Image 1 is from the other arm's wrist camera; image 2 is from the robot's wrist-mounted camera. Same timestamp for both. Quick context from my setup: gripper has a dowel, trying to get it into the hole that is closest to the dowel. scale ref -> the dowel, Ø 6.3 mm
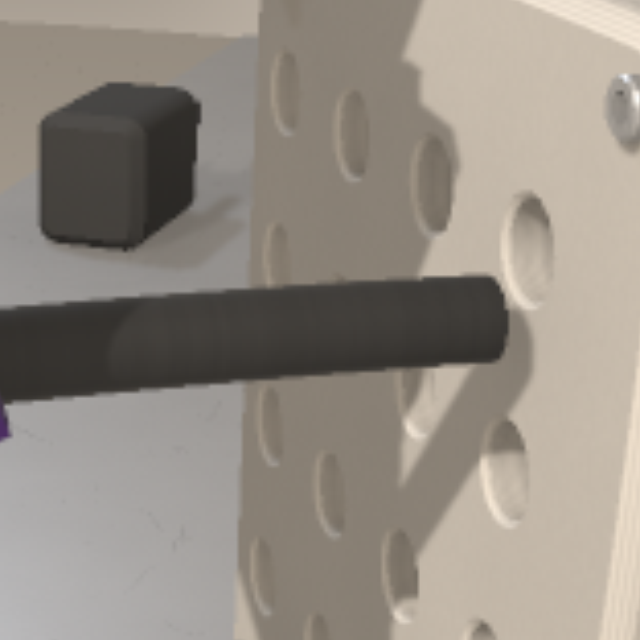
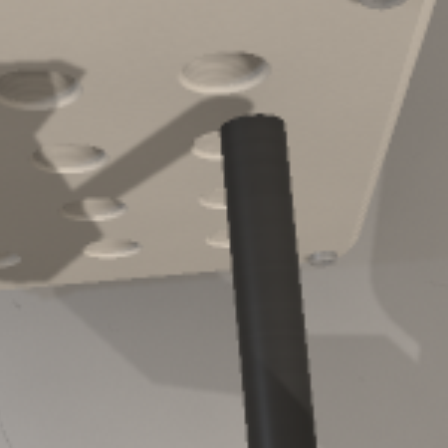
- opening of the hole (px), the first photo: (527, 250)
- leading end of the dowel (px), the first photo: (489, 318)
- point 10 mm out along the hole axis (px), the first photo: (400, 256)
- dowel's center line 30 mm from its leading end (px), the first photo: (79, 349)
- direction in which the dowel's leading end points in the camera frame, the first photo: [0.95, -0.14, 0.30]
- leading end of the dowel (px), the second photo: (252, 127)
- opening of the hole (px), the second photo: (223, 73)
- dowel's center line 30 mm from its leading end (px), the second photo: (281, 437)
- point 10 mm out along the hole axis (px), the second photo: (233, 176)
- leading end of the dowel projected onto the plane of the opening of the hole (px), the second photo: (249, 91)
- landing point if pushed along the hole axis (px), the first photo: (535, 316)

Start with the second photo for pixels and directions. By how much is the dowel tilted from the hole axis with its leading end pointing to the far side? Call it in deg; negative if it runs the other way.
0

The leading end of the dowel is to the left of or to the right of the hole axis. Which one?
right

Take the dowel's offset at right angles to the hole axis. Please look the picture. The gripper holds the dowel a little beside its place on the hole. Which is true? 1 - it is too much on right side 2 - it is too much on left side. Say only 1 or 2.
1

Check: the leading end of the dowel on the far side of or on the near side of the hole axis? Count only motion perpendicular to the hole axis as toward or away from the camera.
far side

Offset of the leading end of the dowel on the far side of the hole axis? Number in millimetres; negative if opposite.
4
